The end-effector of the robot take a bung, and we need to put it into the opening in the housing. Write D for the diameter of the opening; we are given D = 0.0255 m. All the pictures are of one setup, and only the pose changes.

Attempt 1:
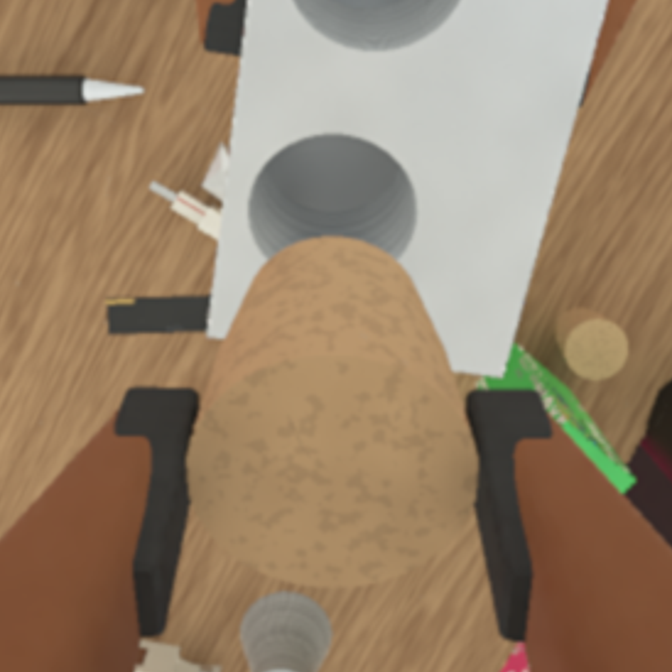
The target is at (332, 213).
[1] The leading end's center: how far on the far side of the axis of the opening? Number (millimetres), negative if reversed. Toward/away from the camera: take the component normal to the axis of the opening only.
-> 0.0

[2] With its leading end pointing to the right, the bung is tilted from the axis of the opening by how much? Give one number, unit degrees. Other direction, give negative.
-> 0

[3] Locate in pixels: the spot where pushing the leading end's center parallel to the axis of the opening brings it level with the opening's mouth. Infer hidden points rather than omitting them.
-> (332, 213)

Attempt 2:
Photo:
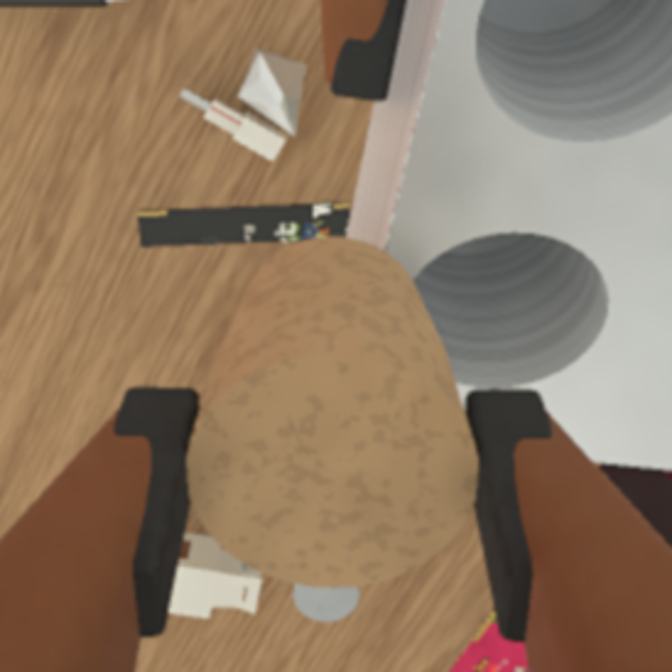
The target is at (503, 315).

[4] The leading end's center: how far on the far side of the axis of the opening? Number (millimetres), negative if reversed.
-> -4.9

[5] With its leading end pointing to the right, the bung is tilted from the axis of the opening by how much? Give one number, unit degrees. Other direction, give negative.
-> -1

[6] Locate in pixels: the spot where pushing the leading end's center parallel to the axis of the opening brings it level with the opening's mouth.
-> (332, 304)

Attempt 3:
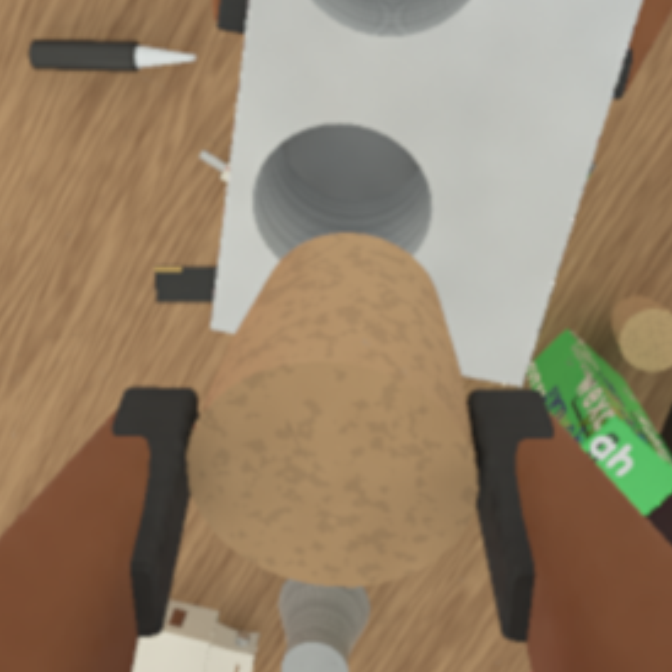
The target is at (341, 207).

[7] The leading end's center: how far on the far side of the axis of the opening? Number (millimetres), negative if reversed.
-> 2.2

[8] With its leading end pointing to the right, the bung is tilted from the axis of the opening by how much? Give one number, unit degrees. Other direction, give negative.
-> 0

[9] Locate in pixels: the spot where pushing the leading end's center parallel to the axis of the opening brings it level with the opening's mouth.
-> (361, 224)

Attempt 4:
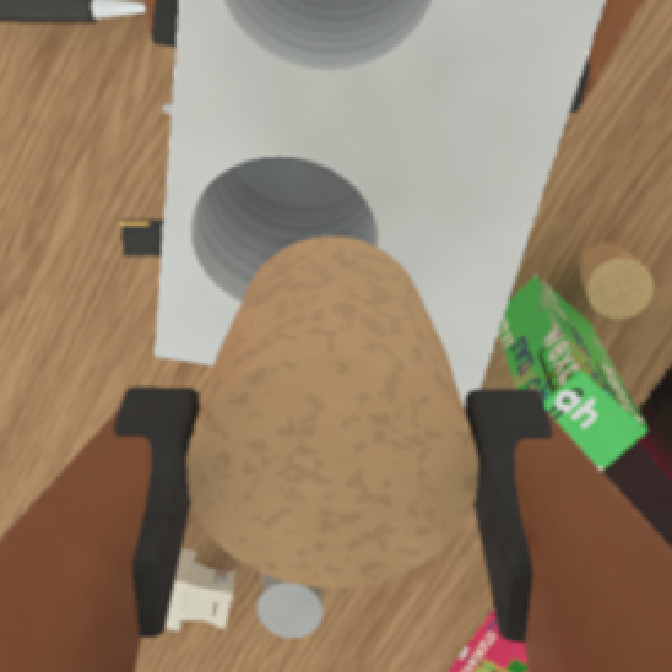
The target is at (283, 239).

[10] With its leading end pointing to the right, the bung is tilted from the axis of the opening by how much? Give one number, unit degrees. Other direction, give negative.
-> -2

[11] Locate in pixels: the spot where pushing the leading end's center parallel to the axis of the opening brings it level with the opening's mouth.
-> (338, 244)

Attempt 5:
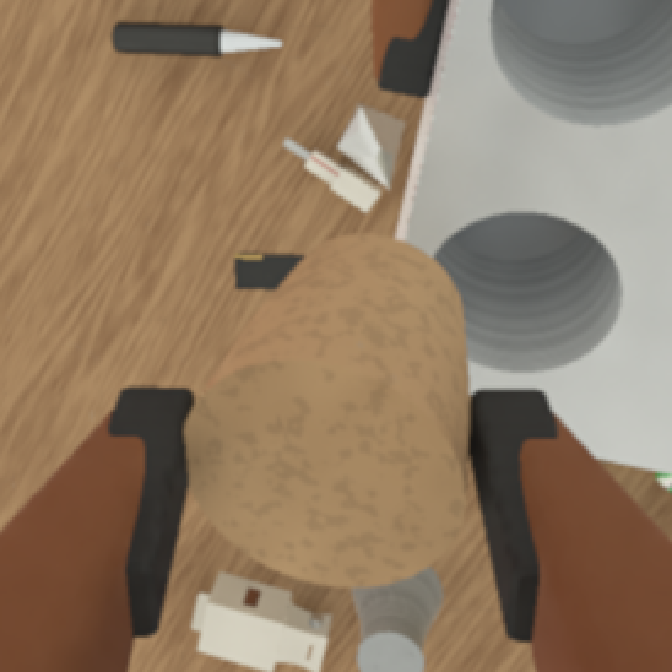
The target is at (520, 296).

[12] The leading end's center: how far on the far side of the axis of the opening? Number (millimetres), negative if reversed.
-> -4.9

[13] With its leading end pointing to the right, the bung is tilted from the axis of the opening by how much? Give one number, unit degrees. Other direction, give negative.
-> 4

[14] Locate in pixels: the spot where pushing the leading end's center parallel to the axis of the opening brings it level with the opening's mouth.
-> (382, 256)

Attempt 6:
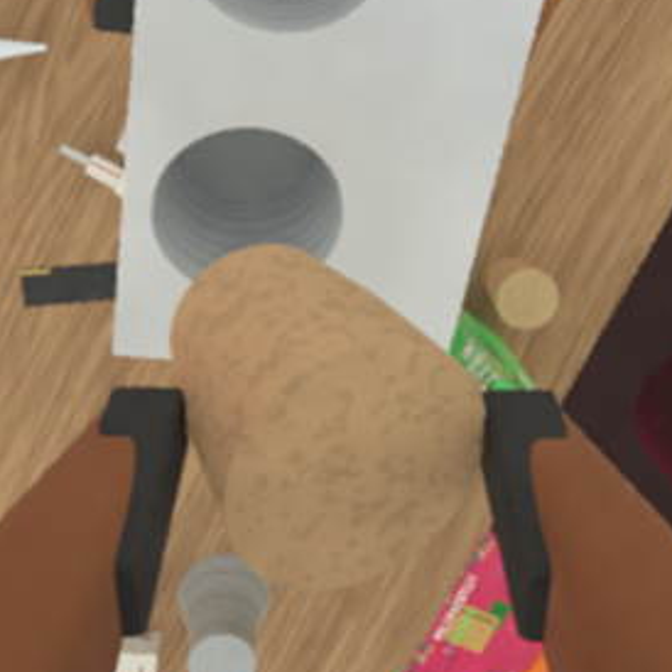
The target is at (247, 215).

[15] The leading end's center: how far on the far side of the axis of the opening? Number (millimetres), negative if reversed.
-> 5.9

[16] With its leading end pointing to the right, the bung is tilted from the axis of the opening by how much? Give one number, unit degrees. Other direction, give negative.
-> -19

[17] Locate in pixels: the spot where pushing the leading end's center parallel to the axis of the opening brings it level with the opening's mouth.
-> (255, 253)
